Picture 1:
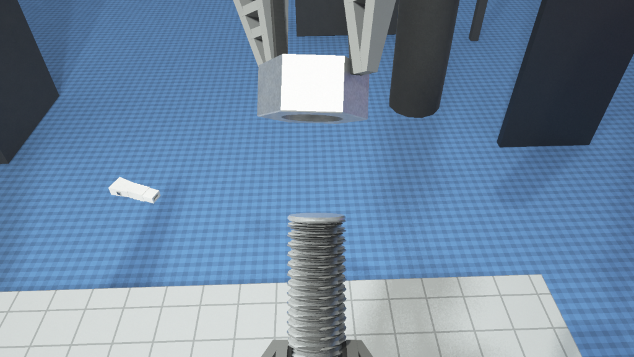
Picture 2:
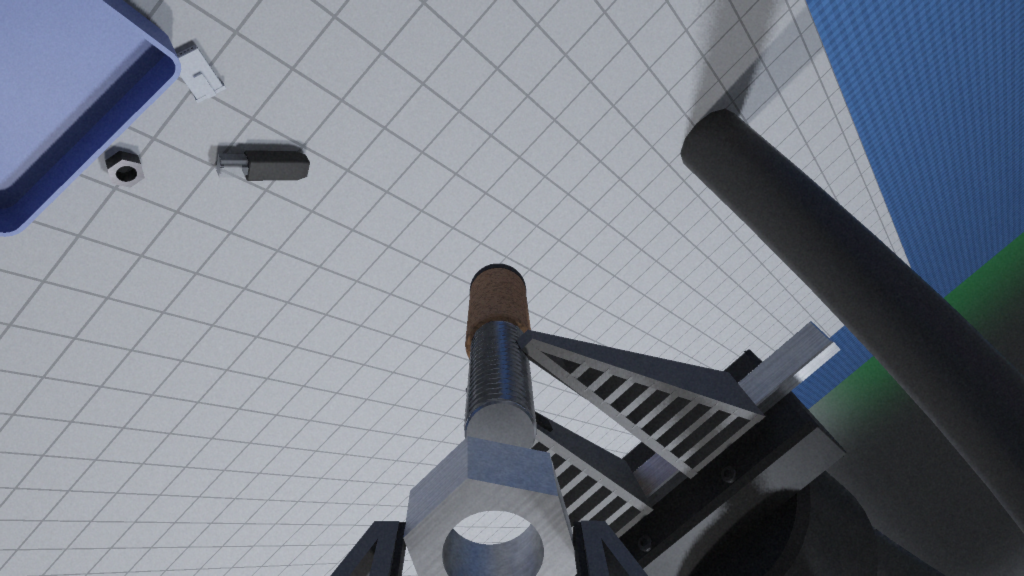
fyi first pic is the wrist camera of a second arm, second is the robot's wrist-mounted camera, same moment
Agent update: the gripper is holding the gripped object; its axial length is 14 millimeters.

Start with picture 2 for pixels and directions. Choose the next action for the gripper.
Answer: Shift the gripped object 1.9 mm to the right. Then slide it straight on.
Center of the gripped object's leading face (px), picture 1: [312, 118]
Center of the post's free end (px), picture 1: [316, 215]
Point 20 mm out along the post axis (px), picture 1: [316, 139]
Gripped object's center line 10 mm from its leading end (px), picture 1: [313, 80]
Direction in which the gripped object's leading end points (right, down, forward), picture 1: [-0.03, 1.00, 0.02]
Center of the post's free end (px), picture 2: [500, 434]
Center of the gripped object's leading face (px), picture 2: [491, 505]
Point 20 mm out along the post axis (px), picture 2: [501, 487]
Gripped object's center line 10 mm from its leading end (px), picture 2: [492, 540]
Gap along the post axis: 25.7 mm
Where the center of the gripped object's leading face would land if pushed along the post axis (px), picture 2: [491, 433]
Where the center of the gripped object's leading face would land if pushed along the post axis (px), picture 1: [312, 214]
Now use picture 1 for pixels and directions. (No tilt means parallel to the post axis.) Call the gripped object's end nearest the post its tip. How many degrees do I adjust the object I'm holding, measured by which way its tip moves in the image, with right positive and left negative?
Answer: 2°
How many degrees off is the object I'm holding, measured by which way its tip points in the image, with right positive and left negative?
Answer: -2°
